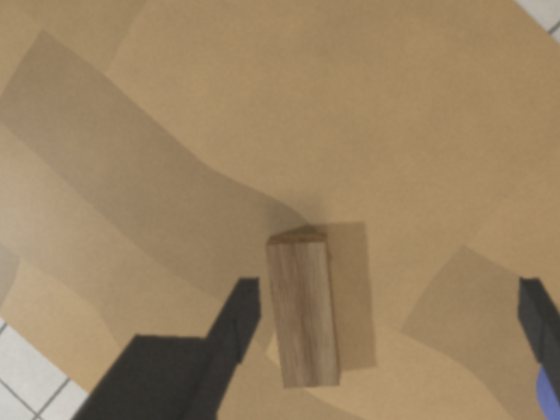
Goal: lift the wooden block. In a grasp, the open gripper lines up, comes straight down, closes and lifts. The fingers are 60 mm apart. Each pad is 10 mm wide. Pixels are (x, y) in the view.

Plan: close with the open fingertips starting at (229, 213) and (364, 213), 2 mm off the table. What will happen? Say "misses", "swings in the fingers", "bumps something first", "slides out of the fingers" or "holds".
misses
